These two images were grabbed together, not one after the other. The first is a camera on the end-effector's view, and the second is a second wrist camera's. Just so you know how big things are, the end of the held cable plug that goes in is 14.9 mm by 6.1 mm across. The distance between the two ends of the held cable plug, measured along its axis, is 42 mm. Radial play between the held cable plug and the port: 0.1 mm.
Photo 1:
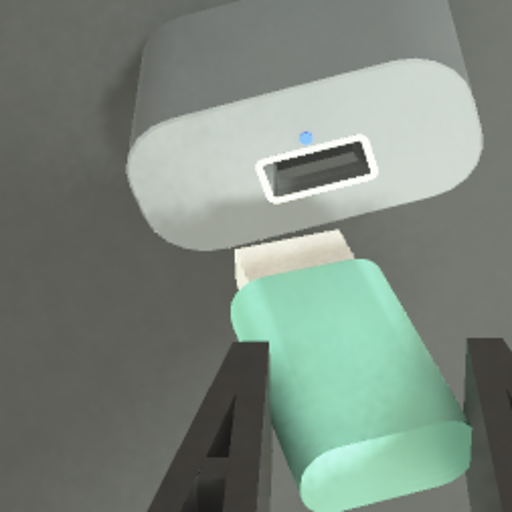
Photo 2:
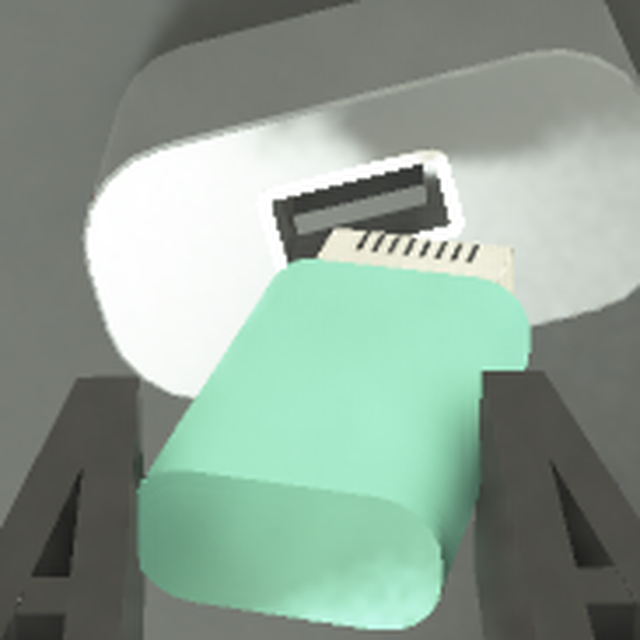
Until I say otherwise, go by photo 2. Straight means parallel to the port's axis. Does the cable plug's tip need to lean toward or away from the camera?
It needs to lean away from the camera.

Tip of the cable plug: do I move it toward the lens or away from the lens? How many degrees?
Away from the lens, 2°

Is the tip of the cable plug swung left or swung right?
It's swung right.

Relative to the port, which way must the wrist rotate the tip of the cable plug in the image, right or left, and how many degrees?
Left, 15 degrees

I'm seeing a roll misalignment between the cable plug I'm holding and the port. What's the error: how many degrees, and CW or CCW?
15° CW

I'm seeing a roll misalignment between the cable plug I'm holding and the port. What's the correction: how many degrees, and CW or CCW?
15° CCW

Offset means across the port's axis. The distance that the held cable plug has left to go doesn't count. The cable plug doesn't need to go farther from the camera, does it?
Yes, it does.

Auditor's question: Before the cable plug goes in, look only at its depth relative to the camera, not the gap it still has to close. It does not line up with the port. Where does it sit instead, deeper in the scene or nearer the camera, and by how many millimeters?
Nearer the camera, 1 mm
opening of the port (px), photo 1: [317, 169]
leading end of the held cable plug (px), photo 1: [287, 256]
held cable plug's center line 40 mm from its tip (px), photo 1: [384, 455]
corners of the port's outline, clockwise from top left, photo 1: [262, 165], [360, 139], [371, 173], [274, 198]
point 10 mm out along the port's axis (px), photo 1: [320, 210]
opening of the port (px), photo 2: [360, 213]
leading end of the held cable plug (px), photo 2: [423, 270]
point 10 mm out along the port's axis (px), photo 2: [362, 255]
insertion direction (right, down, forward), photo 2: [0.01, -0.26, 0.97]
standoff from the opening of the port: 18 mm
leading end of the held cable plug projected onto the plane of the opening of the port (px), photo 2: [415, 193]
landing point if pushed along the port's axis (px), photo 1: [285, 180]
